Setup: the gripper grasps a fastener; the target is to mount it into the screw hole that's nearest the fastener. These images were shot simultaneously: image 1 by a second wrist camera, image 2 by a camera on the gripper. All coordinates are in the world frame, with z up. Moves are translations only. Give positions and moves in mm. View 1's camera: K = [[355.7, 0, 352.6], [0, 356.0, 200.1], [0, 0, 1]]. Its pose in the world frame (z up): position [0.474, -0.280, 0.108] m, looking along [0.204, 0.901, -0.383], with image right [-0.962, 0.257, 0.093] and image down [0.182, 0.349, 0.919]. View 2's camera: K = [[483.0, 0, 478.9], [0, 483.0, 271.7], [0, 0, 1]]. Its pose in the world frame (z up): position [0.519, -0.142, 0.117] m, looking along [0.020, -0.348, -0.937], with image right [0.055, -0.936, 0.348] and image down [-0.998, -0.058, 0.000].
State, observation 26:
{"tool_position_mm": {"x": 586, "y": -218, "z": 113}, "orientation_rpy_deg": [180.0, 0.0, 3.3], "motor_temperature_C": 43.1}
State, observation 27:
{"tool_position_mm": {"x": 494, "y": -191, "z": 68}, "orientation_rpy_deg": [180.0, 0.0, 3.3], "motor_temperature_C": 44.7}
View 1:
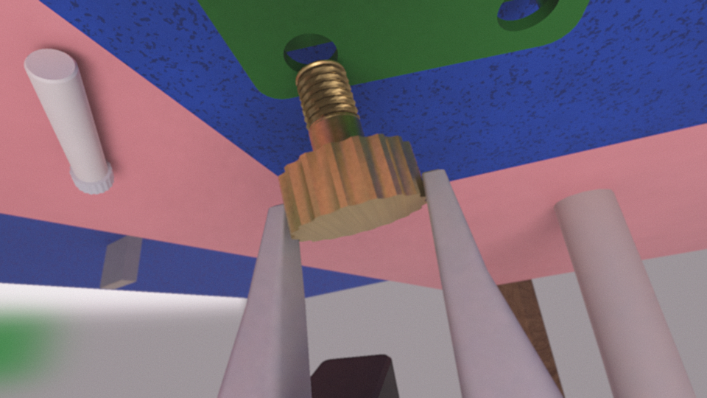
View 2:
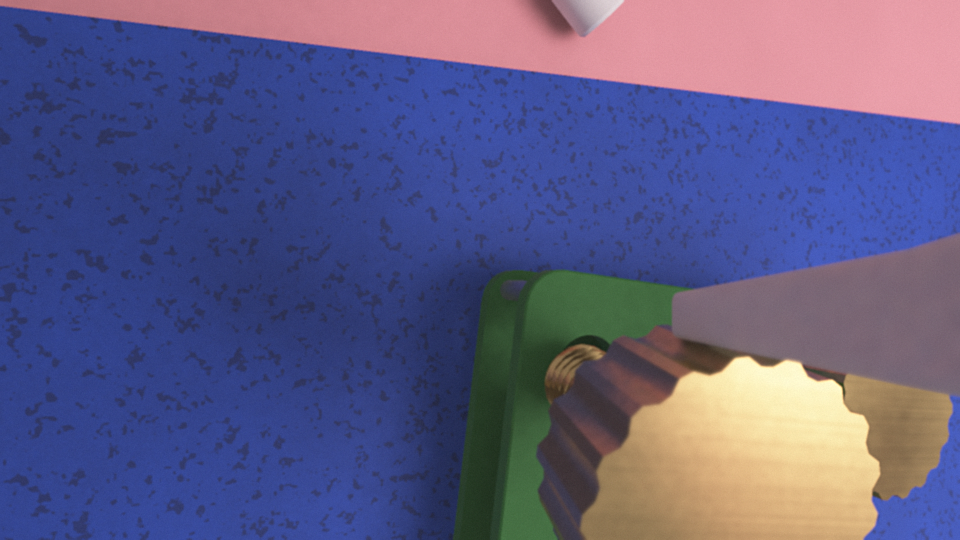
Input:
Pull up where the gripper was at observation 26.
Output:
{"x": 586, "y": -218, "z": 113}

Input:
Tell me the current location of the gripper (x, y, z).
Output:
{"x": 494, "y": -191, "z": 68}
